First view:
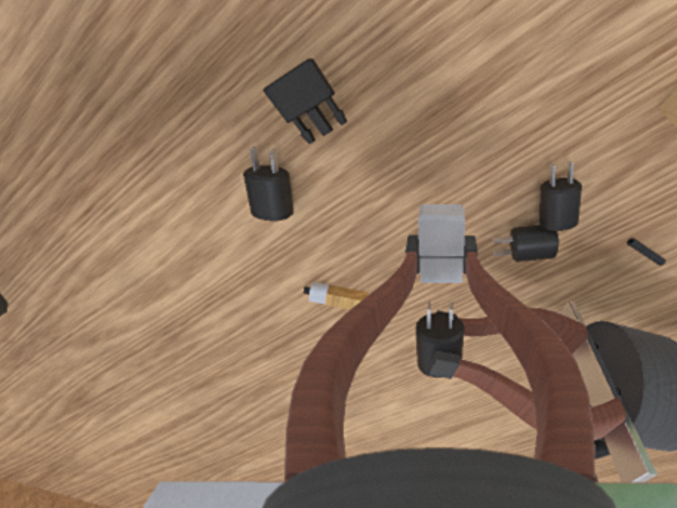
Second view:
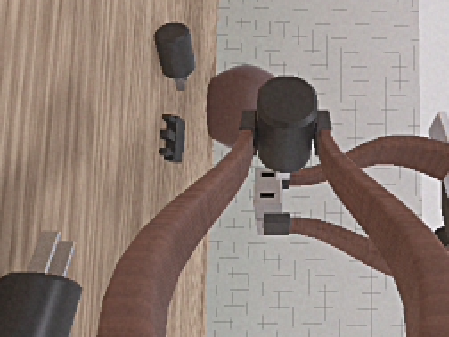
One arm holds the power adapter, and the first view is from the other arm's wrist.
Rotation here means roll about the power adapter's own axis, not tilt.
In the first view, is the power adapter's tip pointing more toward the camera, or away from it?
toward
